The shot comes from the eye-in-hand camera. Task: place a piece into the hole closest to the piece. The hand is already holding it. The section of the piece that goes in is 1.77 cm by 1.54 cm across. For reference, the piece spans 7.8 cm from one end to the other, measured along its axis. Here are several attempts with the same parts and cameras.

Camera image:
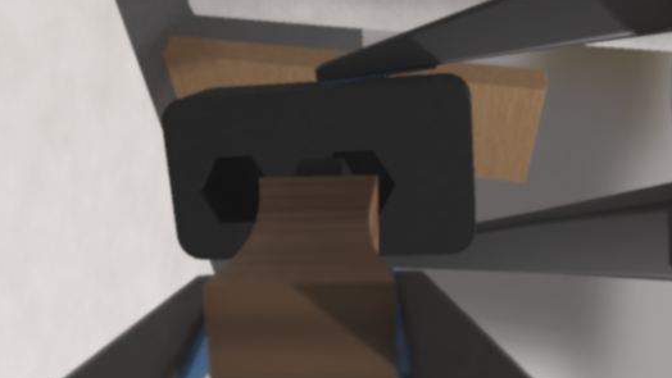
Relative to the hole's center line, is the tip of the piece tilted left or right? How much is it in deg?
left, 9°
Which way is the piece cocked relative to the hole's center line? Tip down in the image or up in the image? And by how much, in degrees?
down, 1°
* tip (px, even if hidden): (323, 191)
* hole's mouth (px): (355, 185)
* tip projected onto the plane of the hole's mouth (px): (342, 166)
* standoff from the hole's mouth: 26 mm

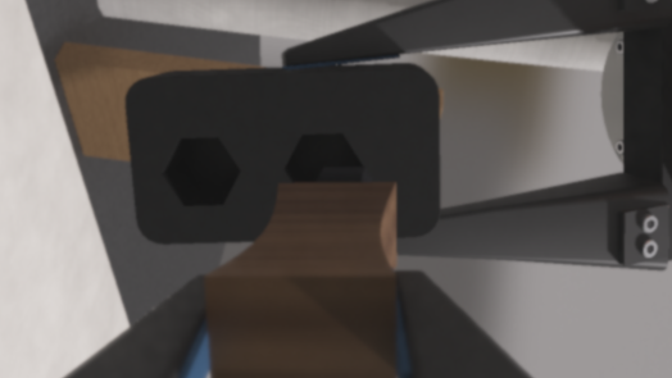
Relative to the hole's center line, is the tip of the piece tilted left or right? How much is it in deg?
right, 2°
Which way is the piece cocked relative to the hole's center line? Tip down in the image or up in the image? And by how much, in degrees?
down, 1°
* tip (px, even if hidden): (345, 200)
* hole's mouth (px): (323, 168)
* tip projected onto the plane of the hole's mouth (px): (348, 174)
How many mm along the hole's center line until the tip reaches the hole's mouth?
Unclear when looking along the axis: probably 18 to 38 mm. A side view would settle it.

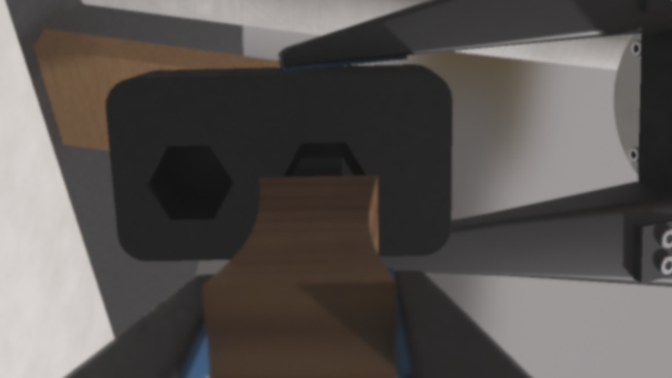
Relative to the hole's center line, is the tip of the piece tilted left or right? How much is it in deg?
0°
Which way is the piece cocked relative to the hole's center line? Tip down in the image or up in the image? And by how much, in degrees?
0°
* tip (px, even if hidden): (323, 191)
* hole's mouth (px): (324, 180)
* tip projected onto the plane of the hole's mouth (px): (324, 180)
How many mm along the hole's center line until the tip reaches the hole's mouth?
Unclear when looking along the axis: probably 2 to 21 mm. A side view would settle it.

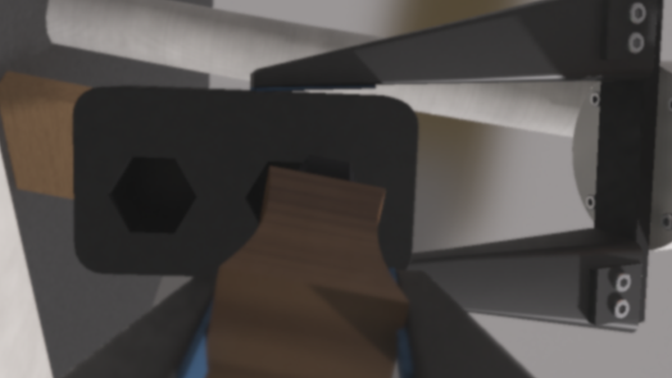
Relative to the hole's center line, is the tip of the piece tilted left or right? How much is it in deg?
right, 3°
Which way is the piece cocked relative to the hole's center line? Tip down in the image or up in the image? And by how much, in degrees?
up, 5°
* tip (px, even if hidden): (323, 191)
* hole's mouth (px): (288, 199)
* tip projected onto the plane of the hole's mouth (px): (322, 184)
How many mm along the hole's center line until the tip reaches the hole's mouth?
Unclear when looking along the axis: probably 2 to 21 mm. A side view would settle it.

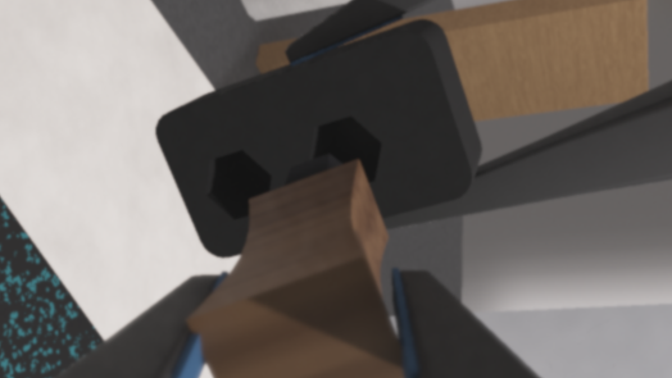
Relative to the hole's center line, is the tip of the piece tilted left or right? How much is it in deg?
left, 15°
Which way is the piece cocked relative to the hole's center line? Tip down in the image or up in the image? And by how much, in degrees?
down, 6°
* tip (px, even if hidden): (322, 191)
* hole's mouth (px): (344, 154)
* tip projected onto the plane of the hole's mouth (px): (354, 155)
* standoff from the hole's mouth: 28 mm

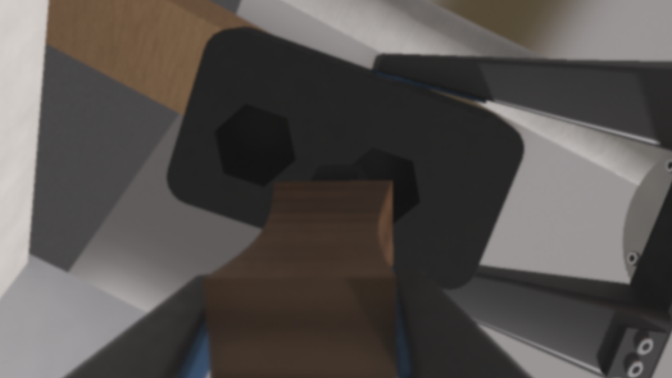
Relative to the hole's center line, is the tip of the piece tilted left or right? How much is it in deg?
right, 3°
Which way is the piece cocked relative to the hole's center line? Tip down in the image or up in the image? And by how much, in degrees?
down, 2°
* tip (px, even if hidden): (340, 198)
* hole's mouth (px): (380, 188)
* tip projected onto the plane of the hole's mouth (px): (341, 182)
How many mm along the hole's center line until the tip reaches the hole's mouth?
Unclear when looking along the axis: probably 7 to 26 mm. A side view would settle it.

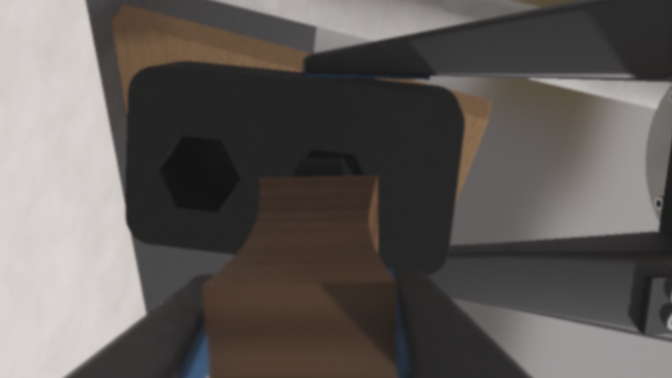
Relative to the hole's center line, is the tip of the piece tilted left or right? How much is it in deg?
left, 6°
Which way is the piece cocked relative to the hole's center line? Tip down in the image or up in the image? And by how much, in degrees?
up, 1°
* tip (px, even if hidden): (323, 191)
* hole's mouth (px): (329, 188)
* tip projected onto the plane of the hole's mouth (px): (330, 179)
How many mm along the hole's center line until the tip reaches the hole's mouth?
Unclear when looking along the axis: probably 3 to 22 mm. A side view would settle it.

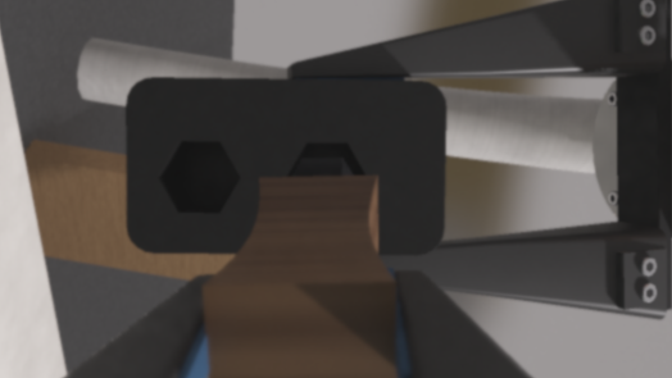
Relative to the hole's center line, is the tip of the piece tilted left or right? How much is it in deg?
right, 1°
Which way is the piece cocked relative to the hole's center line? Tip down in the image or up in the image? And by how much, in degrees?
up, 10°
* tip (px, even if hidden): (323, 191)
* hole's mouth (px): (326, 178)
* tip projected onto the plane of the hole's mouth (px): (324, 185)
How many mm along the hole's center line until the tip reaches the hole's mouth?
Unclear when looking along the axis: probably 13 to 33 mm. A side view would settle it.
